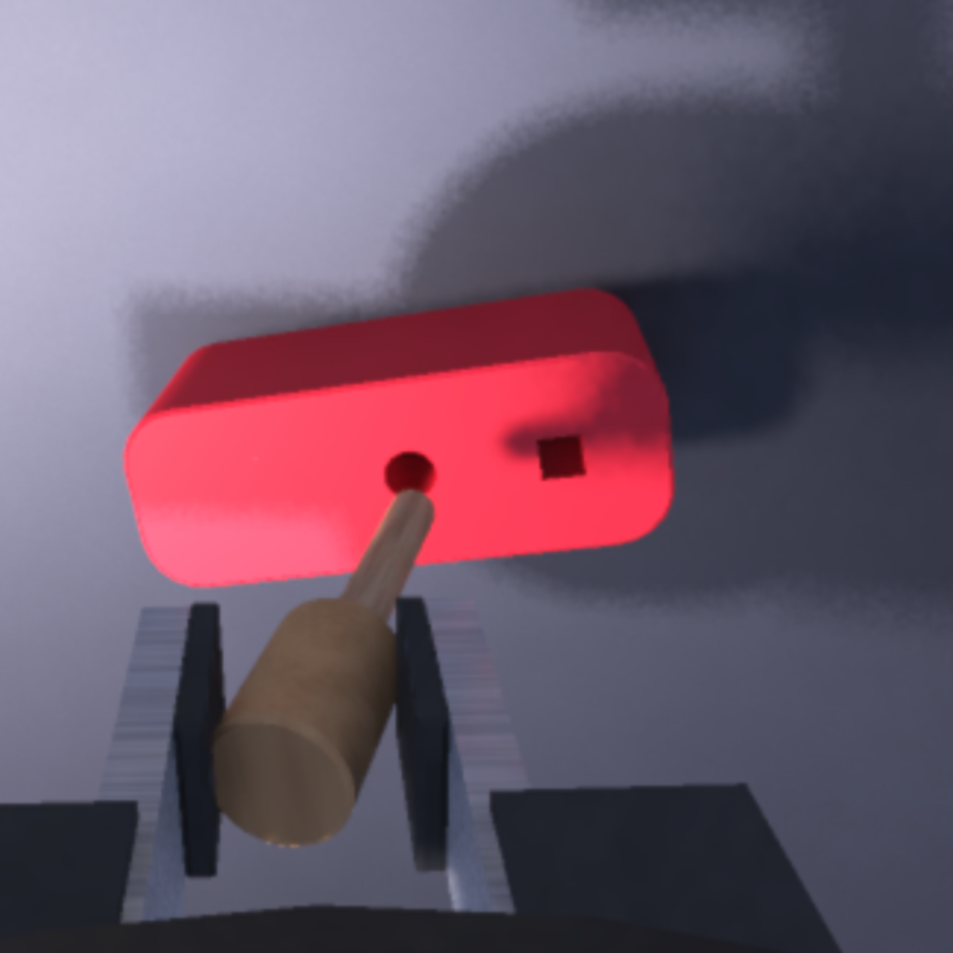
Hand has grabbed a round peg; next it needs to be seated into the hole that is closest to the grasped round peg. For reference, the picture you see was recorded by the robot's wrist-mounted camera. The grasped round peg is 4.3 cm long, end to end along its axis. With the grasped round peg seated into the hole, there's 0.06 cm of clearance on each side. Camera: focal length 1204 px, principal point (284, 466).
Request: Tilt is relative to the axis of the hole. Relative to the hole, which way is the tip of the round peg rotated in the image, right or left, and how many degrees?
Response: Right, 9 degrees
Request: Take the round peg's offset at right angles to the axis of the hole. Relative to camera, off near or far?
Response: Near
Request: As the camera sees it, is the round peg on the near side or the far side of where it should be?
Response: the near side
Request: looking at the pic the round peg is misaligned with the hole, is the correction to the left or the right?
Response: to the left
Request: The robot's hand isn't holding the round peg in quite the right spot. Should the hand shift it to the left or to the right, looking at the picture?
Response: It should shift it to the left.
